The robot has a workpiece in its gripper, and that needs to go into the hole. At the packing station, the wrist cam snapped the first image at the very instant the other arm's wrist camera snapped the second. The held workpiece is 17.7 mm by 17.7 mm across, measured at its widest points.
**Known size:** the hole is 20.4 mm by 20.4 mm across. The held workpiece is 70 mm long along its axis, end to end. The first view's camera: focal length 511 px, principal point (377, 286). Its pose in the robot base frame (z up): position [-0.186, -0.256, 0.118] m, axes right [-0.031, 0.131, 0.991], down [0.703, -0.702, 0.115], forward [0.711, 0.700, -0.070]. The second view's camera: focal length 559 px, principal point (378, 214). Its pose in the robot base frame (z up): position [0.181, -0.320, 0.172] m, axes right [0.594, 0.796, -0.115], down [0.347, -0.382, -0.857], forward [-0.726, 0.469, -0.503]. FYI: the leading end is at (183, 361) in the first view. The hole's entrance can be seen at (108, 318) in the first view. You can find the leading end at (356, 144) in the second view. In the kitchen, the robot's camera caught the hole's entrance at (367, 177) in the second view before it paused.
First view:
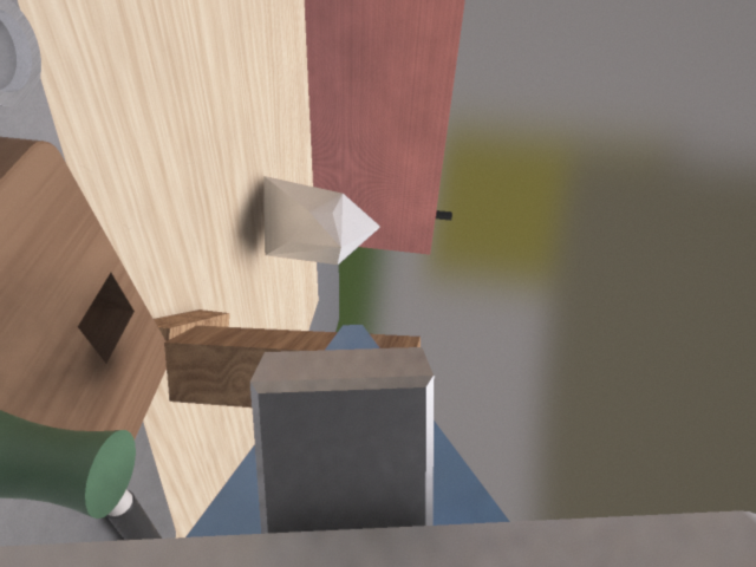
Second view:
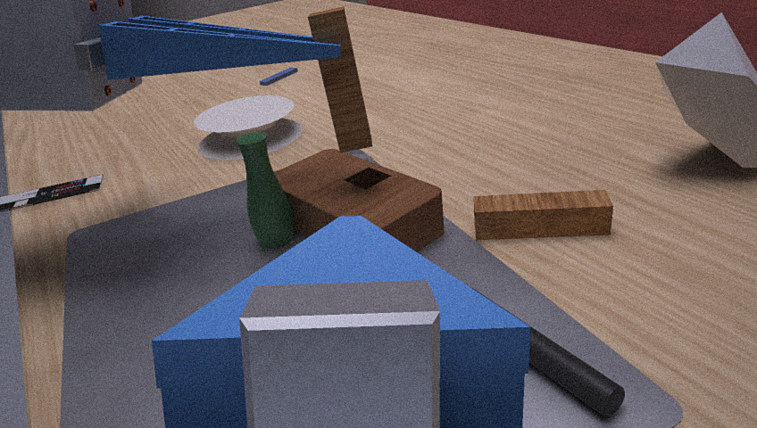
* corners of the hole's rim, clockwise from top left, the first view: (110, 271), (134, 311), (106, 364), (77, 326)
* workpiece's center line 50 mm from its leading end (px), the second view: (335, 52)
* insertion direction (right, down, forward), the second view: [0.11, 0.86, 0.50]
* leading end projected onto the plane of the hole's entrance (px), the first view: (102, 351)
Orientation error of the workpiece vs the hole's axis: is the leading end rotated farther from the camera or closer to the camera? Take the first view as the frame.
farther
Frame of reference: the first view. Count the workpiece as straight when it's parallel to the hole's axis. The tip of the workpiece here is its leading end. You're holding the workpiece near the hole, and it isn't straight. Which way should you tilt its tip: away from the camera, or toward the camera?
toward
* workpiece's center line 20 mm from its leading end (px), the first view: (246, 365)
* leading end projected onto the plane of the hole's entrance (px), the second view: (362, 186)
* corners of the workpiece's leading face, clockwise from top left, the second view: (340, 143), (371, 137), (372, 146), (340, 153)
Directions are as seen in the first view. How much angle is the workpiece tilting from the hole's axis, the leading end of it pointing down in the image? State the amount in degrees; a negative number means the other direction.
4
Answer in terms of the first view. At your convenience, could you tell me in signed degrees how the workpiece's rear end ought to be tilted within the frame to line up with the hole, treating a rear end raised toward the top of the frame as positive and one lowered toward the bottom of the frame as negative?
-4°
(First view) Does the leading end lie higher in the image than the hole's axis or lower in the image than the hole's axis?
lower
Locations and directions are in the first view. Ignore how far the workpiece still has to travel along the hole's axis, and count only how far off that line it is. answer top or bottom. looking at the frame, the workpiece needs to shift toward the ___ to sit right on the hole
top
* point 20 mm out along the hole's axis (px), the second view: (362, 146)
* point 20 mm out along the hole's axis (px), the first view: (171, 326)
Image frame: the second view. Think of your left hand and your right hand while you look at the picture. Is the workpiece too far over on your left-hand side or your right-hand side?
It's too far over on the left-hand side.
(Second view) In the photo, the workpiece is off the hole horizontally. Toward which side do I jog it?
The right side
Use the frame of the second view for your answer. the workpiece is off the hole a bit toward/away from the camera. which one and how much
toward, 9.4 mm
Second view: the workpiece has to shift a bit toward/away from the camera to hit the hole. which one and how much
away, 9.4 mm
